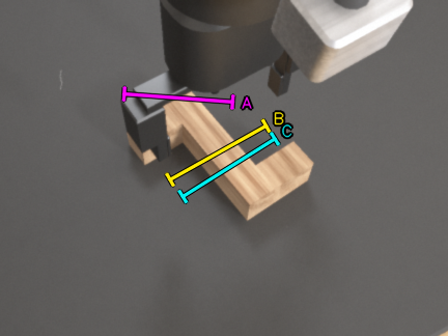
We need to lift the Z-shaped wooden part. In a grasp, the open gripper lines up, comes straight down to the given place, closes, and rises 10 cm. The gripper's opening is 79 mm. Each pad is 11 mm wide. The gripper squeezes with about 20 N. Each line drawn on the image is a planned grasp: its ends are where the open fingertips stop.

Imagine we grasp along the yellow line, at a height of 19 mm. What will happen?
It's held firmly, and lifts cleanly.
